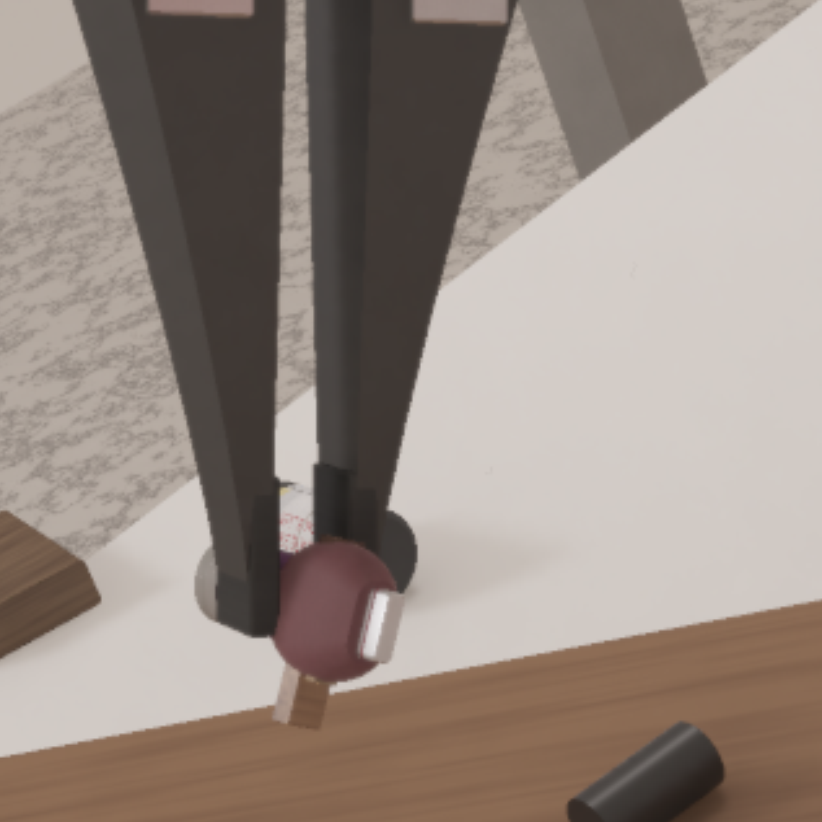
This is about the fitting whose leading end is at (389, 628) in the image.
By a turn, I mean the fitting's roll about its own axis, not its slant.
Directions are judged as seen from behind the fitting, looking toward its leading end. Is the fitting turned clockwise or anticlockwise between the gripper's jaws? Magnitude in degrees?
Anticlockwise, 16 degrees
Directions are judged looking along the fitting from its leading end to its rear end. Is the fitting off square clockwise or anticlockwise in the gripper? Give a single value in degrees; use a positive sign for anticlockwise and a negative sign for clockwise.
-16
